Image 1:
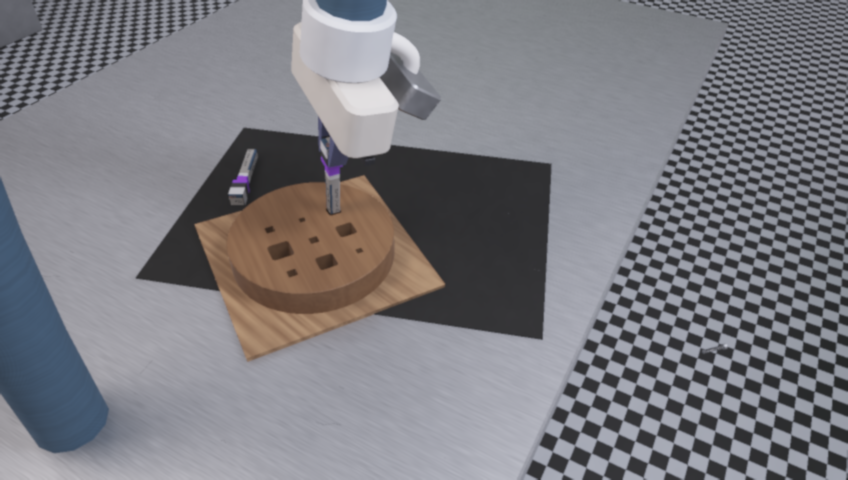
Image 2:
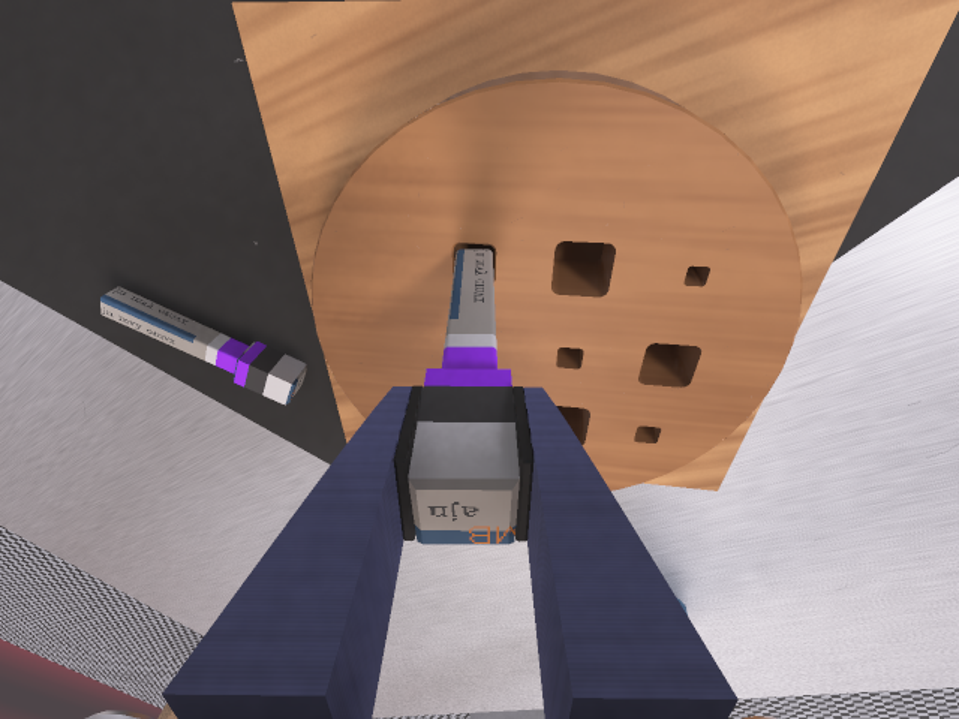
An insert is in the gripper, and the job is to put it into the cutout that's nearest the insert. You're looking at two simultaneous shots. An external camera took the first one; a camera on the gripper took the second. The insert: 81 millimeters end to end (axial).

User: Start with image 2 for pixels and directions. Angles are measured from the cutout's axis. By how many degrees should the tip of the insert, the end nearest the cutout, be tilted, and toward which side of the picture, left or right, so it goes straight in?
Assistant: 7° to the right

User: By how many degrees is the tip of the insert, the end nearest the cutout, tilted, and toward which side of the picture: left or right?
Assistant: 7° to the left

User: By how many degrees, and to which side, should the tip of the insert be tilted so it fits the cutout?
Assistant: 7° to the right

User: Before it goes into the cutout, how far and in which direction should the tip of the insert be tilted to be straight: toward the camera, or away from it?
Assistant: 3° toward the camera
